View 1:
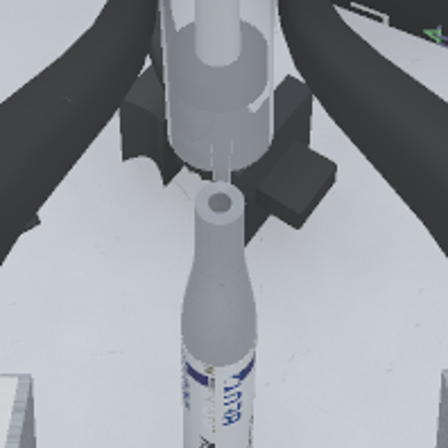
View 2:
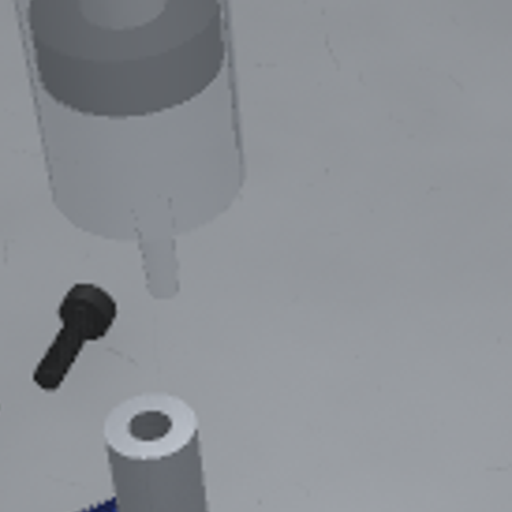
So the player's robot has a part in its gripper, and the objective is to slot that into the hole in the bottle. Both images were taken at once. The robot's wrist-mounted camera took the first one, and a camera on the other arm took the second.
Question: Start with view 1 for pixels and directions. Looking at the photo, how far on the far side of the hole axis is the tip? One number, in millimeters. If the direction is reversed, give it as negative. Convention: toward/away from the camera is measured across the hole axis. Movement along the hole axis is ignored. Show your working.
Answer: View 1: tip at (222, 184), hole at (219, 202)
View 2: tip at (164, 289), hole at (150, 425)
Let g be the gap along the axis, d the offset away from view 1's camera, and s the offset to the right in view 1
s ≈ 0.4 mm
In view 1 it looks 3.3 mm out along the axis: 0.59 g + 0.81 d = 3.3
In view 2 it looks 14.1 mm out along the axis: 0.73 g - 0.54 d + 0.43 s = 14.1
Solving: g = 14.4 mm, d = -6.4 mm
=> -6.4

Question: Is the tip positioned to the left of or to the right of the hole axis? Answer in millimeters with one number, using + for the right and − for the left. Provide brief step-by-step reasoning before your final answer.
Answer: Tip at (222, 184), hole at (219, 202)
Gap along the axis ≈ 14.5 mm
Pushed straight in, it lands at (221, 230)
Its miss has a component of 2.1 px to the right
Scale that way ≈ 4.96 px/mm
Offset = 2.1 / 4.96 = 0.4 mm
=> +0.4

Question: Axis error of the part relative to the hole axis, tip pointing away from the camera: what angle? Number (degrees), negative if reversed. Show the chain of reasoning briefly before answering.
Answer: If it were straight, the part would be seen about 37° from end-on
It's seen about 39° from end-on
Its top leans 39 - 37 = 2° further from the camera, so its tip points nearer to the camera
=> -2

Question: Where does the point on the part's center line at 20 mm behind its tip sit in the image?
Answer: (220, 111)

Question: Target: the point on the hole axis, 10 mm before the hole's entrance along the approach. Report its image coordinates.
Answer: (220, 171)

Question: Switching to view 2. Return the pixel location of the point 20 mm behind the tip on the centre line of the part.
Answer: (142, 137)

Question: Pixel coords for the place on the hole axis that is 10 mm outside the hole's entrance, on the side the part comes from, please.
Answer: (139, 358)

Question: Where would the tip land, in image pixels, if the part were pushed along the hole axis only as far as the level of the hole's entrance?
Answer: (177, 389)

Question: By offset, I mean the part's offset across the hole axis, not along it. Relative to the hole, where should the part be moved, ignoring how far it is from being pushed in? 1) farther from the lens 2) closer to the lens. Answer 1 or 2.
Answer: 2
